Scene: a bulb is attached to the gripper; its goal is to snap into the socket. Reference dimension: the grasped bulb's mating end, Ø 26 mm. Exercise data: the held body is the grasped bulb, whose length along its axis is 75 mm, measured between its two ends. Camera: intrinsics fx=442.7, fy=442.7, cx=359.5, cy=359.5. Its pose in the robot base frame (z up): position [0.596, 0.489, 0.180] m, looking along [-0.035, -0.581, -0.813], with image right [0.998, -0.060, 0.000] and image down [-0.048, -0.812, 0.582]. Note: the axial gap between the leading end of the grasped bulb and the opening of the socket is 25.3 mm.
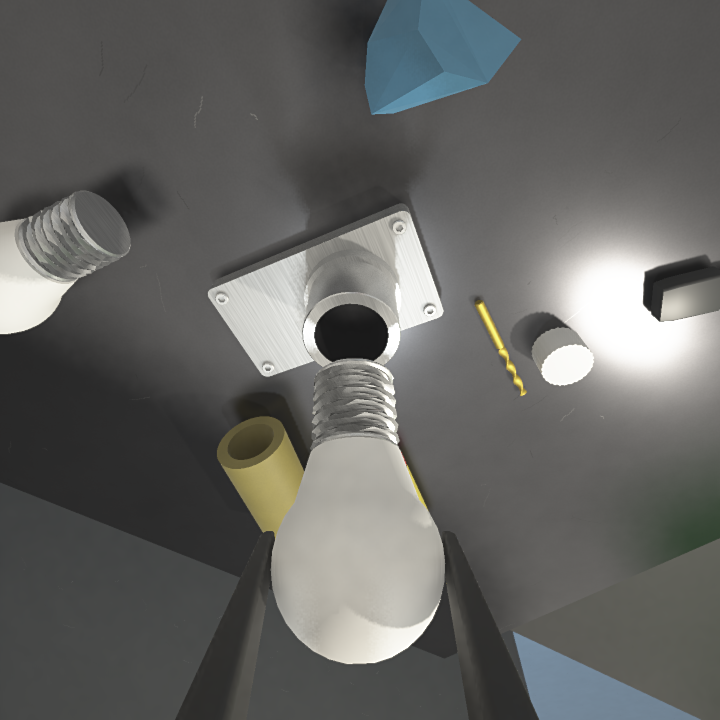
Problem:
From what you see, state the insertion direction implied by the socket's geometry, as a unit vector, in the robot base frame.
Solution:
[0.00, 0.00, -1.00]

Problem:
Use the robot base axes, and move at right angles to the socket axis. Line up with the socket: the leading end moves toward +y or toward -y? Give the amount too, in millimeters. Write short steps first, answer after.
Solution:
Move to the right ≈ -1.1 mm, along [1.00, -0.09, 0.00]
Move further from the camera ≈ 0.2 mm, along [-0.09, -1.00, 0.00]
y: -1.1 × -0.09 + 0.2 × -1.0 = -0.1 mm
Answer: -y, 0.1 mm

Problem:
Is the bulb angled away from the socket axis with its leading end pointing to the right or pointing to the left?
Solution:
Left

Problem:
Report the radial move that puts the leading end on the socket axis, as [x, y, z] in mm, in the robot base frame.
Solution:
[-1.1, -0.1, 0.0]

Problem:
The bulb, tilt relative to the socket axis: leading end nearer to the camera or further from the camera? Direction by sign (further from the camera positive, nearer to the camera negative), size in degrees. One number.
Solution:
-20

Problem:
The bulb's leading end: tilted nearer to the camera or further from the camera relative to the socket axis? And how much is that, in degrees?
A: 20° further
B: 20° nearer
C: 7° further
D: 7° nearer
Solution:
B

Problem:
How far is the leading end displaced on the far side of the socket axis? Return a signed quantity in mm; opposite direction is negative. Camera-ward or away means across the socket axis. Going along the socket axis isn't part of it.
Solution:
-0.2

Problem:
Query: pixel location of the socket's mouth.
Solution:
[351, 336]

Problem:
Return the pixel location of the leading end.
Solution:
[353, 379]

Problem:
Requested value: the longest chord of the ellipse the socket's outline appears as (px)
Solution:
75 px

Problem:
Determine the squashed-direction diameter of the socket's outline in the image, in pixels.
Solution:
63 px

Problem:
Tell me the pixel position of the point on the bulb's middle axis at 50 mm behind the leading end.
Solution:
[357, 545]

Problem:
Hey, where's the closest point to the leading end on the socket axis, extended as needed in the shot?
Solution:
[350, 379]

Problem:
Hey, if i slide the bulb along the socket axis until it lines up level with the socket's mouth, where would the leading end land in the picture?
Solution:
[354, 336]
